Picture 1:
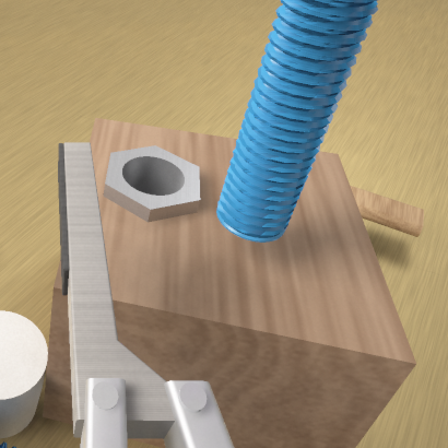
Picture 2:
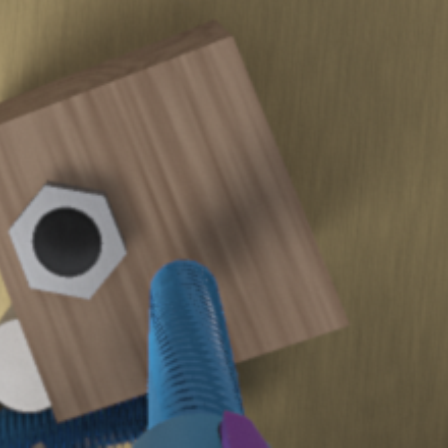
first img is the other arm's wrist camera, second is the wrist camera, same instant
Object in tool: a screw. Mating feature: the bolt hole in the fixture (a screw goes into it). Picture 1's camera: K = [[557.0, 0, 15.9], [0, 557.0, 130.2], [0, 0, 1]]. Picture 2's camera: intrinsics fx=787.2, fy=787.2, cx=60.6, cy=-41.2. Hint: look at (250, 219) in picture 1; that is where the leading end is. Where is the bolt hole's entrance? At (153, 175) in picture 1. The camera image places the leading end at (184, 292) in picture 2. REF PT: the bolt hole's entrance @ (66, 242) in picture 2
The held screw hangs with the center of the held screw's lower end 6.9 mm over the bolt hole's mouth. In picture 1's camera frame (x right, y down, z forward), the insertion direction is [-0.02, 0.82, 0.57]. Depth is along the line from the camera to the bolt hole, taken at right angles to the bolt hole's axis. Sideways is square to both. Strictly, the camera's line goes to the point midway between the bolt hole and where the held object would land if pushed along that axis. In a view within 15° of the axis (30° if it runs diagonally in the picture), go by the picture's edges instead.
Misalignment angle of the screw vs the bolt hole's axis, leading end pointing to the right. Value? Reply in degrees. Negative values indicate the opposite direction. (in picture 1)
0
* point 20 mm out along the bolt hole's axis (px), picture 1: (162, 126)
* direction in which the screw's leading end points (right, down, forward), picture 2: [0.12, 0.00, 0.99]
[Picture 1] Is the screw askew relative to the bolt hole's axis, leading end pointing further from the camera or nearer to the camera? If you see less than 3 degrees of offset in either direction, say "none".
none
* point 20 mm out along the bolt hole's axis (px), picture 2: (58, 268)
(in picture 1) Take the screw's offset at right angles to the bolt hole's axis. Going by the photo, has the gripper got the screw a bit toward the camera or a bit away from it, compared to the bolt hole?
A bit toward the camera, 17.3 mm.
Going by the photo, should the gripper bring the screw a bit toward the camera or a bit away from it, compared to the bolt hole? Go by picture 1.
A bit away from the camera, 17.3 mm.
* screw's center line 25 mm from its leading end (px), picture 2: (188, 333)
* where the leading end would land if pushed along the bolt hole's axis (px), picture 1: (244, 236)
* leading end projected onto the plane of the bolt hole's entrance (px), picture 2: (183, 282)
